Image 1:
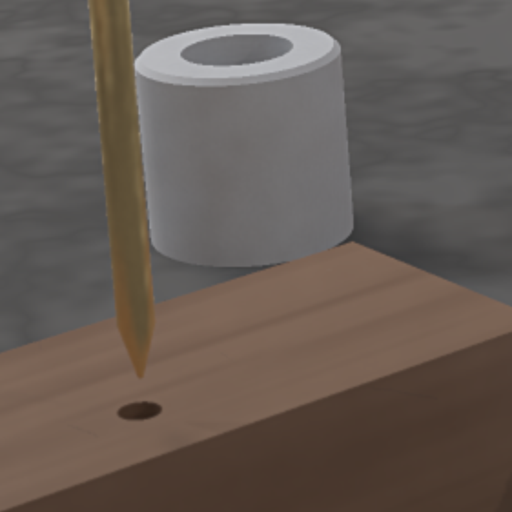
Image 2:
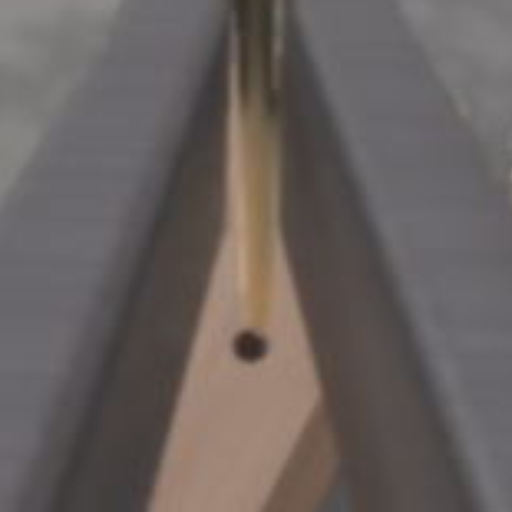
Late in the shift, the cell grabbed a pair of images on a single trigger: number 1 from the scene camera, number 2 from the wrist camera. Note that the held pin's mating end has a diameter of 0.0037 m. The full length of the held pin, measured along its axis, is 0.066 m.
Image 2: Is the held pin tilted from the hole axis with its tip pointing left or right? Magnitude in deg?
1° left

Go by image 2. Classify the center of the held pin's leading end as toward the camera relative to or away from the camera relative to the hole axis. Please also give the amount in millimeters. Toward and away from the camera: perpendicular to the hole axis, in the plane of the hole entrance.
1.1 mm toward

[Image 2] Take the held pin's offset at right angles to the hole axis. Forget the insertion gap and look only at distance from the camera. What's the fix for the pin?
Move it away from the camera.

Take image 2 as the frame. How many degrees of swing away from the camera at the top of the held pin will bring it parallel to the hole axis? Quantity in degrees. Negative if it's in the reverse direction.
1
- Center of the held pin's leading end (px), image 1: (140, 377)
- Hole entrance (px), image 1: (139, 411)
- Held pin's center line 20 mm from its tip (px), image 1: (123, 177)
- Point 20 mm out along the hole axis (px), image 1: (120, 212)
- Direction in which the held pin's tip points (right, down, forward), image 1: [0.08, 0.96, 0.26]
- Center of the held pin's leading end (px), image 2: (259, 334)
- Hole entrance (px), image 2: (250, 345)
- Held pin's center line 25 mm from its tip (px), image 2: (257, 209)
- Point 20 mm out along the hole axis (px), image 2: (244, 248)
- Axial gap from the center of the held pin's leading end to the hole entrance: 4.1 mm
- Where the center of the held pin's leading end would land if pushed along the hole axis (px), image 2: (260, 353)
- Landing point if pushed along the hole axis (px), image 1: (144, 416)
